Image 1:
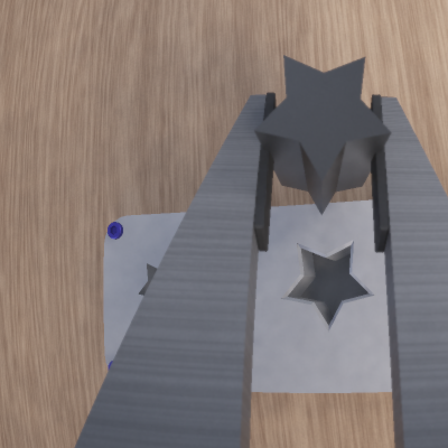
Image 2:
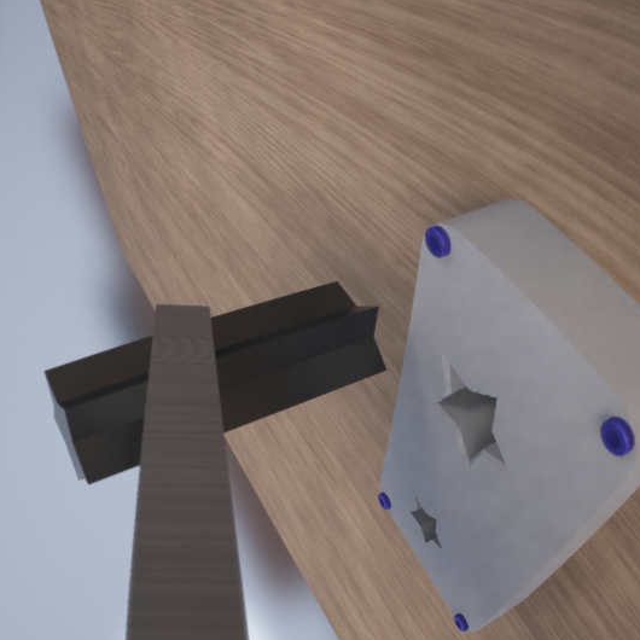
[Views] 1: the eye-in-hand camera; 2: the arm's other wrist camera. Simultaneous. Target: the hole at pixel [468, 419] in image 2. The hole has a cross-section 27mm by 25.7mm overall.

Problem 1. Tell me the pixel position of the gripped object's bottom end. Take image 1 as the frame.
[322, 173]
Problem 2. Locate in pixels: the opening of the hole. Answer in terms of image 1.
[326, 281]
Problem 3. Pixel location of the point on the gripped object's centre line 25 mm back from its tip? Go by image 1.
[322, 158]
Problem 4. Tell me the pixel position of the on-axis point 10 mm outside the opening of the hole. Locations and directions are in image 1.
[319, 280]
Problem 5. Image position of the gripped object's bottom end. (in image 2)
[354, 332]
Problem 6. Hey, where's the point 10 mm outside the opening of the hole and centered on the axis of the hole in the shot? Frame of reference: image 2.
[433, 438]
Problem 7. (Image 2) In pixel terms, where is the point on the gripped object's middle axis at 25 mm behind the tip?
[268, 361]
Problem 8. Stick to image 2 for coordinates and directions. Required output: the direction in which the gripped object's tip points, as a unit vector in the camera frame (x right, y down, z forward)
[0.87, -0.33, 0.35]
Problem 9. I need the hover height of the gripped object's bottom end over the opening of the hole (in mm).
10.5
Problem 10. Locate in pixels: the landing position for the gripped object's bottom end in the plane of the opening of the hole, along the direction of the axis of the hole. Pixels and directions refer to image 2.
[390, 317]
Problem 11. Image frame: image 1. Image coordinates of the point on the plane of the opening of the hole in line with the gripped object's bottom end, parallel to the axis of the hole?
[329, 180]
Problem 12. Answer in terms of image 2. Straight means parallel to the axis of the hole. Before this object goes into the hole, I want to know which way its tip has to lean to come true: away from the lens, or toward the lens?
Toward the lens
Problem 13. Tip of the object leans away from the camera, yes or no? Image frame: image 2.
Yes
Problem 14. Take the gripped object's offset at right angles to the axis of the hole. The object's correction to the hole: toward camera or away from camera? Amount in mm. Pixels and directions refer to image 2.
Toward camera, 14.5 mm.
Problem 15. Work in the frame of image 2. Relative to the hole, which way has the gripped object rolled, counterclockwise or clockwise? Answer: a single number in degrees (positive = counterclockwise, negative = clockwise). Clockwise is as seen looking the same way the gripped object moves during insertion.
-3
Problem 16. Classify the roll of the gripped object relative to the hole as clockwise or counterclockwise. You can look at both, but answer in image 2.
clockwise
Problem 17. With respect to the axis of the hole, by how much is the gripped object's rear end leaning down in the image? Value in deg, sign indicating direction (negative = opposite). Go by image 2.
-3
